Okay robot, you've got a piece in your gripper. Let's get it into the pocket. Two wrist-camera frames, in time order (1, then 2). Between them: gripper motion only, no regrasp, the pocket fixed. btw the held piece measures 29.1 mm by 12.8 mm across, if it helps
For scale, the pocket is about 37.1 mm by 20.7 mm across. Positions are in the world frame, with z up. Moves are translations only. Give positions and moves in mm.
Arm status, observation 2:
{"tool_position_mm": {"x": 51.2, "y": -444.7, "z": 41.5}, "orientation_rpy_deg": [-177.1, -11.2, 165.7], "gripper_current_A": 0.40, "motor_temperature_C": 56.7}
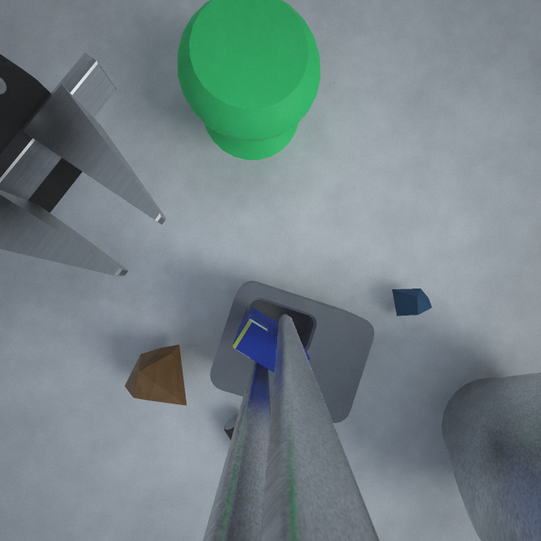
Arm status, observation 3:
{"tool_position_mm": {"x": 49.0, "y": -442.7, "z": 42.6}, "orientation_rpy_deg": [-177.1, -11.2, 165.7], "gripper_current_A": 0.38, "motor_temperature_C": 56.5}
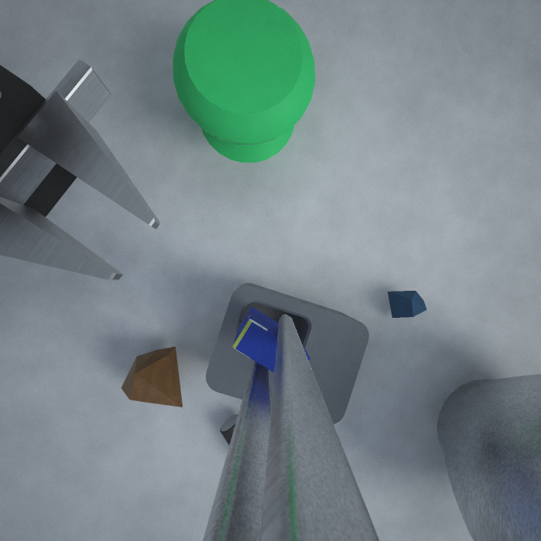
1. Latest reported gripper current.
0.38 A
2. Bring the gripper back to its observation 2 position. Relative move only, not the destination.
{"x": 2.2, "y": -2.0, "z": -1.1}
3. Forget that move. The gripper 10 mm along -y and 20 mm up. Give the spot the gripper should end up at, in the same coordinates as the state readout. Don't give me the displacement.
{"x": 49.0, "y": -452.7, "z": 62.6}
